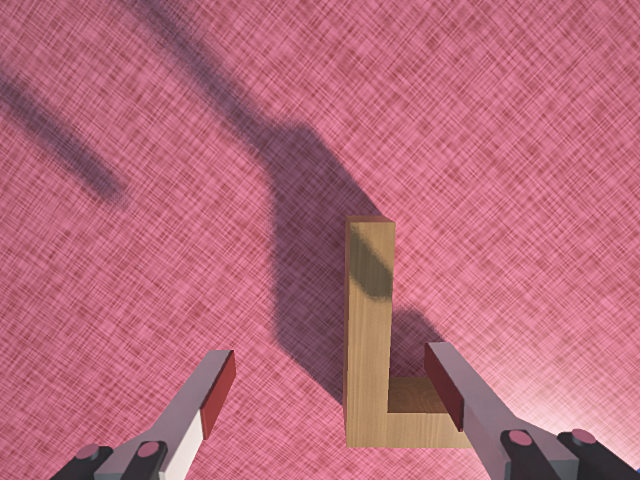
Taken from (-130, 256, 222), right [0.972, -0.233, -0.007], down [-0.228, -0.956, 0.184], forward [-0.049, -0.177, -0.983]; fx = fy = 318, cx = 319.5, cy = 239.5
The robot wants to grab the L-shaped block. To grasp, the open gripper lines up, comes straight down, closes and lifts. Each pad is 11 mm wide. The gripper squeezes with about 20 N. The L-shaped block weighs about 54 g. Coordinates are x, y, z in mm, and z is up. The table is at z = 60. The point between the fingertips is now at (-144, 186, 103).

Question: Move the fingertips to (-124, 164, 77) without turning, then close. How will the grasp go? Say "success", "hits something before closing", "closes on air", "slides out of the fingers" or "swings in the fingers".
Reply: success

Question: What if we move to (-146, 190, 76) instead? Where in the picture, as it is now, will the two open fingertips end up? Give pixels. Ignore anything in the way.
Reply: (244, 325) and (401, 319)

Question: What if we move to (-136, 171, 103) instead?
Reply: (263, 390) and (448, 384)
